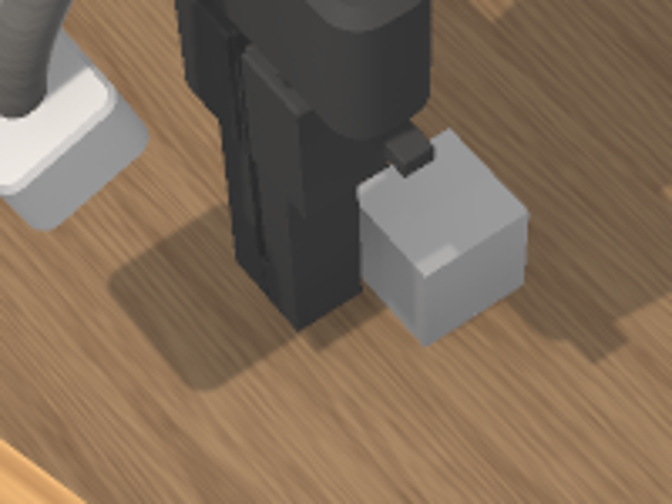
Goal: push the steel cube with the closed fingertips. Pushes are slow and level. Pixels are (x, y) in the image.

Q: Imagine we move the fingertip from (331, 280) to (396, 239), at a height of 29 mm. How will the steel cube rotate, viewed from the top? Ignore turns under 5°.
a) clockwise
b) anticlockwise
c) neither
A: c

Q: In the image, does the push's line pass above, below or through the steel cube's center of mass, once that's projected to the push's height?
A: Through it

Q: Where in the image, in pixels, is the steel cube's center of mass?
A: (437, 238)

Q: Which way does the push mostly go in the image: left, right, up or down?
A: right
